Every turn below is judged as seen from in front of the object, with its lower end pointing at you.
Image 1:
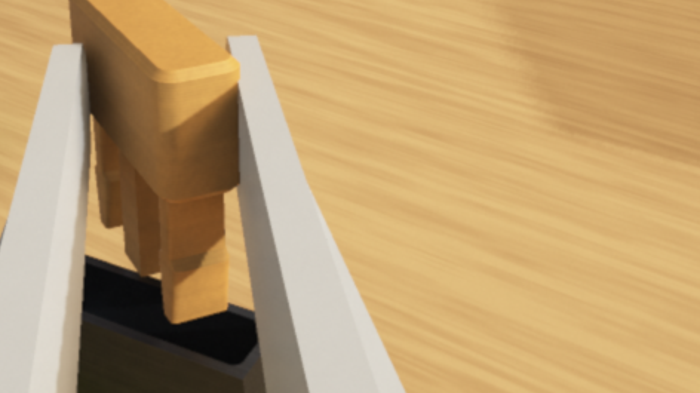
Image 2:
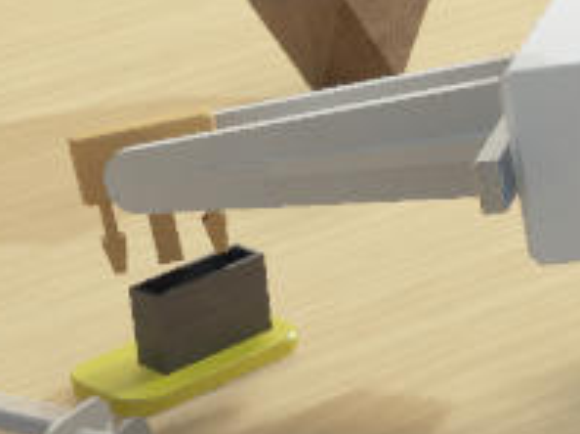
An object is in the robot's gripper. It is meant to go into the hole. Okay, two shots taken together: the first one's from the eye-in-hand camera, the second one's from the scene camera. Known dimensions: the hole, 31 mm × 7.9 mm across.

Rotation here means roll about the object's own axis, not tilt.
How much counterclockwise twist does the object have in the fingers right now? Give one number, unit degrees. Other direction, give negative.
-20.1
